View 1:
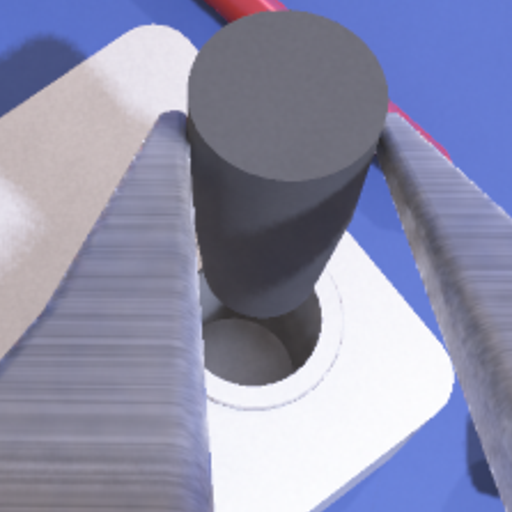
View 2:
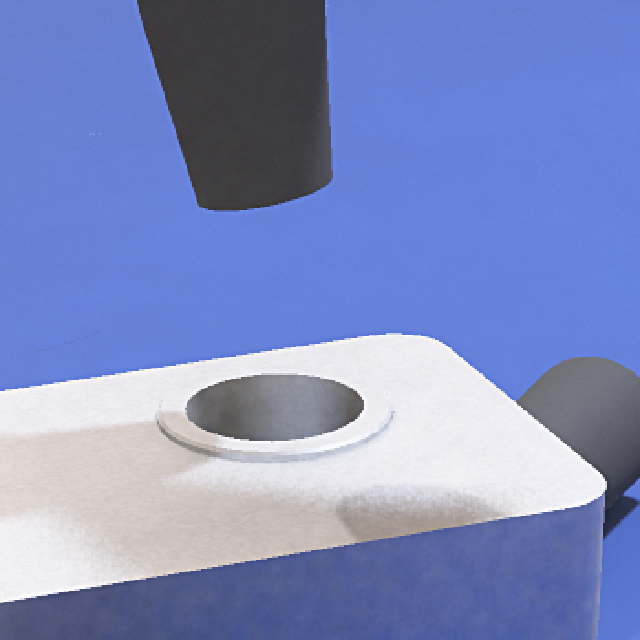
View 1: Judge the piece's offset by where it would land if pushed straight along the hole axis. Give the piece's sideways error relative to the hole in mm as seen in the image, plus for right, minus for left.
-0.6 mm
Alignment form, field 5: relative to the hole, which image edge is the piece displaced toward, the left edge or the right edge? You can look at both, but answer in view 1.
Left edge
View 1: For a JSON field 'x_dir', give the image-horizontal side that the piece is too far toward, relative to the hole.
left
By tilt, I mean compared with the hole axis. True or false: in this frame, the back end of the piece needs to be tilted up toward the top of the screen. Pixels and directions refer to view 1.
False
